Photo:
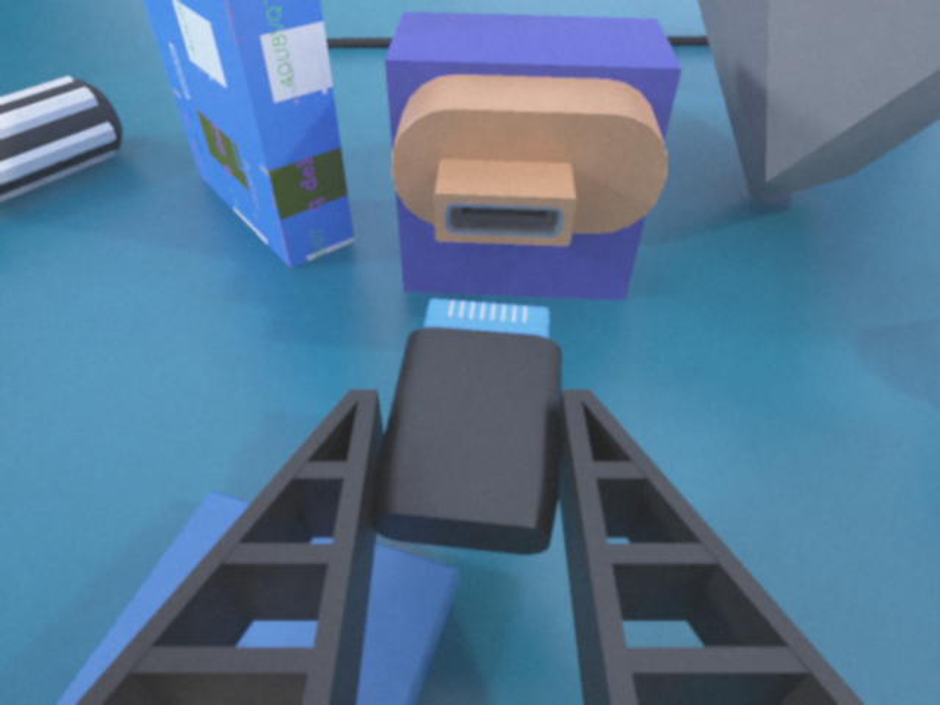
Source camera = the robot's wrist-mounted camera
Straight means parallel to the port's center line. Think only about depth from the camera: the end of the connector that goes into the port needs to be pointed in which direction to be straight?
Away from the camera
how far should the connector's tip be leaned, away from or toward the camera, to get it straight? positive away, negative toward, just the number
+5°
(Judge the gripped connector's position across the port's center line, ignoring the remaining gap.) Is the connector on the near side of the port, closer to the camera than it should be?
No
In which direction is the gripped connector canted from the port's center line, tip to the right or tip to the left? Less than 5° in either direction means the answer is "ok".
ok
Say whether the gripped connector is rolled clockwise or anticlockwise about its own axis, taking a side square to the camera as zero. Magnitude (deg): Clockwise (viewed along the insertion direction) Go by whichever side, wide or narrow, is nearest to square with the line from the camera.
Anticlockwise, 4°
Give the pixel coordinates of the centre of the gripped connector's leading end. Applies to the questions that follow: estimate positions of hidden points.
(488, 311)
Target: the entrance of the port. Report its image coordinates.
(503, 220)
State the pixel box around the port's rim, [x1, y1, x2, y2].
[448, 206, 560, 234]
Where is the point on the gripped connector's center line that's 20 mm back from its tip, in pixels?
(476, 410)
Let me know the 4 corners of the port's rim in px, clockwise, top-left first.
(448, 206), (560, 210), (557, 234), (448, 230)
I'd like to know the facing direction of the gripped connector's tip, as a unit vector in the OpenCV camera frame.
[0.11, -0.76, 0.64]
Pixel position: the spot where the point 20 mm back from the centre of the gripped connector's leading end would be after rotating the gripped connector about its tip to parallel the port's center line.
(485, 404)
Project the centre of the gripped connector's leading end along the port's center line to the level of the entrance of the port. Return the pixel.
(491, 238)
